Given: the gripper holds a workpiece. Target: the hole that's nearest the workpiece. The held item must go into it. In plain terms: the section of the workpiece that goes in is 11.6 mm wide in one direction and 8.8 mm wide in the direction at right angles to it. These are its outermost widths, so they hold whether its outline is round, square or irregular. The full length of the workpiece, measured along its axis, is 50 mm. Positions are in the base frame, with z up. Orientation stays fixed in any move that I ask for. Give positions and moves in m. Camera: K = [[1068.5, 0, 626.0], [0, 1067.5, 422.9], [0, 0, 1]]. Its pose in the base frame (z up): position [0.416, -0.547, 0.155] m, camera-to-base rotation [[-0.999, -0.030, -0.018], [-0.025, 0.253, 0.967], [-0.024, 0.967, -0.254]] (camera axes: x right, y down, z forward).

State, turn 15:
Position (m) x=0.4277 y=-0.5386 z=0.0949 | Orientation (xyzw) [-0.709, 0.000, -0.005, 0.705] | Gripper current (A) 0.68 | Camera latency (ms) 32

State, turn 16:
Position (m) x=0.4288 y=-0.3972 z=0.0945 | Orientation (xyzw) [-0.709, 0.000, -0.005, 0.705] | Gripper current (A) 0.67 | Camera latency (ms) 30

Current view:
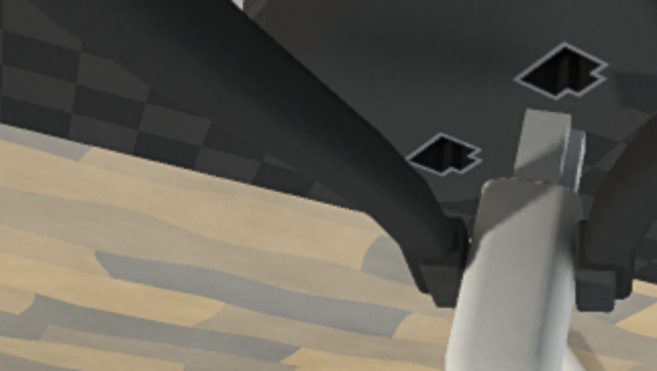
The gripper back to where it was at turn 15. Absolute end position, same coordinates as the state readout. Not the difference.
x=0.4277 y=-0.5386 z=0.0949
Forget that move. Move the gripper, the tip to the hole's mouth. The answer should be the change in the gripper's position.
x=-0.0011 y=0.0021 z=-0.0127
